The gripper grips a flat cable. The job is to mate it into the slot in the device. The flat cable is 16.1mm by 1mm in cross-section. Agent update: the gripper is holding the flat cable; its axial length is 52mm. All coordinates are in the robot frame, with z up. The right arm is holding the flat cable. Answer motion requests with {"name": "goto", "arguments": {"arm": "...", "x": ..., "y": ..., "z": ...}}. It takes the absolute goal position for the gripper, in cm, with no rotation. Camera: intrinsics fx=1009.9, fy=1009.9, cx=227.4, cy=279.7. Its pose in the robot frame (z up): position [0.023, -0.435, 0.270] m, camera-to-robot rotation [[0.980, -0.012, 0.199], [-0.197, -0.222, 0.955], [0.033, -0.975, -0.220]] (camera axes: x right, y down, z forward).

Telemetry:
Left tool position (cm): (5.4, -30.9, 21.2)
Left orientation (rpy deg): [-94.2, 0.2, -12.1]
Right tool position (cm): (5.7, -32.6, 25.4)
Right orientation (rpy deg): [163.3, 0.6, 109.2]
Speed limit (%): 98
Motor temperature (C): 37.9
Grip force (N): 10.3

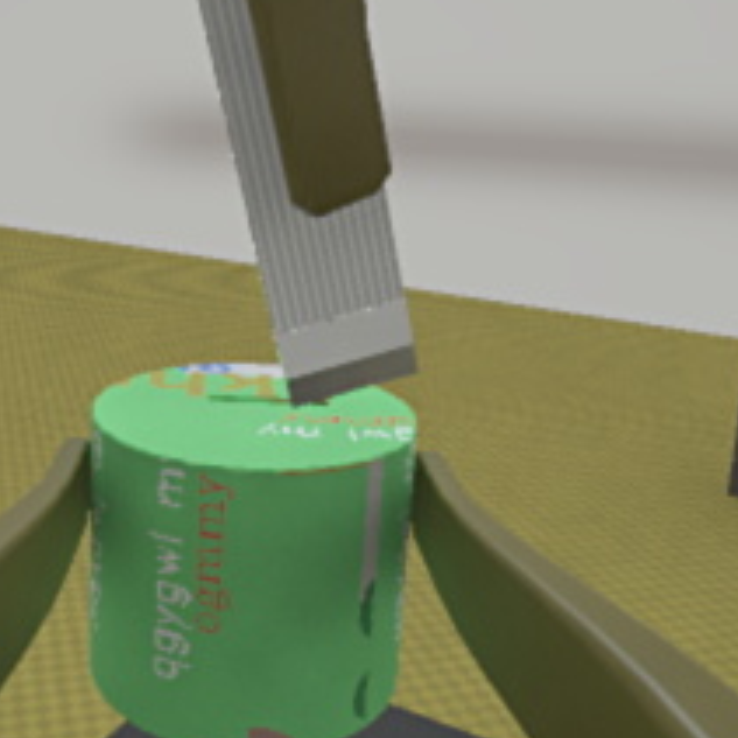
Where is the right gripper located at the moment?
(5.7, -32.6, 25.4)

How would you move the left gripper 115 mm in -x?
{"name": "goto", "arguments": {"arm": "left", "x": -6.1, "y": -30.9, "z": 21.2}}

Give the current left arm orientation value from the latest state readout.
[-94.2, 0.2, -12.1]
